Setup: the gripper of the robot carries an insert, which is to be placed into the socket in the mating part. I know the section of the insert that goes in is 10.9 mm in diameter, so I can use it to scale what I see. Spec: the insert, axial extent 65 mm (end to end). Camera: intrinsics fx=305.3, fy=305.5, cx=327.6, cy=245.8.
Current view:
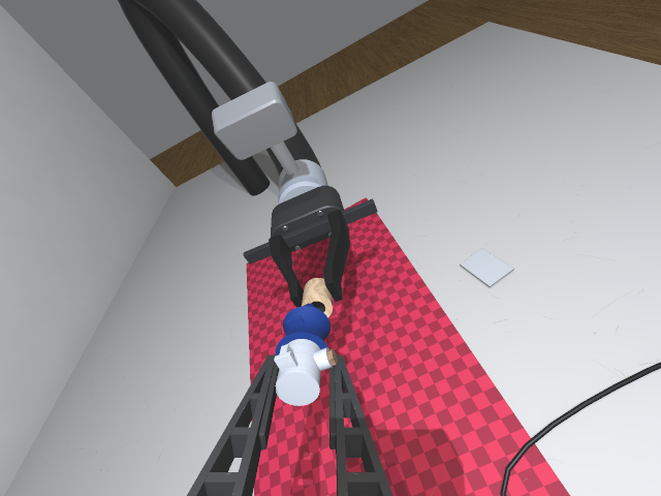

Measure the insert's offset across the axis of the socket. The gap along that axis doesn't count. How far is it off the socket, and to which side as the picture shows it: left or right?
4.7 mm to the left
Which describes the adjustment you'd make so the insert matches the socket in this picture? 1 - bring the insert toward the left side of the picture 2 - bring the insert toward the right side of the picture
2
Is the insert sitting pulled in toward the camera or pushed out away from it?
Pulled in toward the camera, 4.4 mm.
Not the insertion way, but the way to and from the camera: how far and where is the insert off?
4.4 mm too close to the camera
